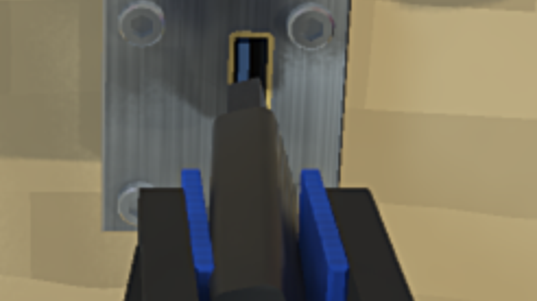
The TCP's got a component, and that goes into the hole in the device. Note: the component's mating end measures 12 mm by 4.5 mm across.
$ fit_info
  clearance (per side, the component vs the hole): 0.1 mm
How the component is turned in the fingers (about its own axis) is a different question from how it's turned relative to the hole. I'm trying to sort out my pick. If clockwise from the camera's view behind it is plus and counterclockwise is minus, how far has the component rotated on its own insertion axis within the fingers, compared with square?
-16°
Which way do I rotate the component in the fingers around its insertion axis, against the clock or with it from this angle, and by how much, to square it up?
With the clock, 16°
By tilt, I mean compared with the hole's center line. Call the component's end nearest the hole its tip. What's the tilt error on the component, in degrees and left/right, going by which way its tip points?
3° right
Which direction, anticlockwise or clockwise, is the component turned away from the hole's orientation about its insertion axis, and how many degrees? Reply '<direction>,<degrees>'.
anticlockwise,16
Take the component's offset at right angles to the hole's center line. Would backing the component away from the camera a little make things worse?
Yes
